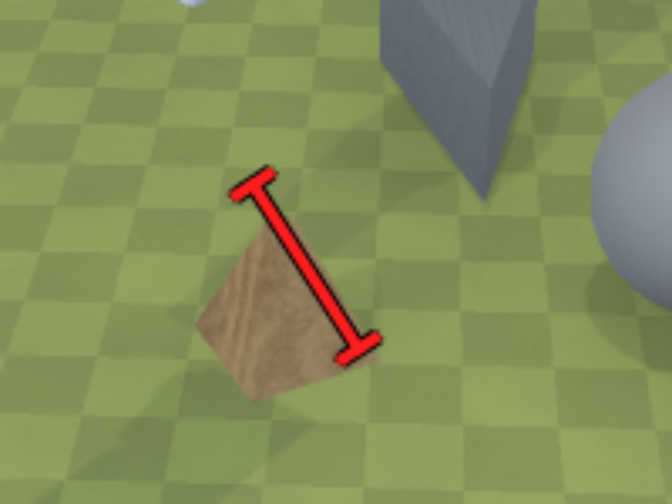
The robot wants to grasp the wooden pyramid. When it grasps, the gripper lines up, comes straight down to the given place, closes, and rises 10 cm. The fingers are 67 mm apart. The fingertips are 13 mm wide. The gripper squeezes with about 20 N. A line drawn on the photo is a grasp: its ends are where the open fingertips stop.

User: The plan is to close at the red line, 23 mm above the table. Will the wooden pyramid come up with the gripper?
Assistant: Yes.
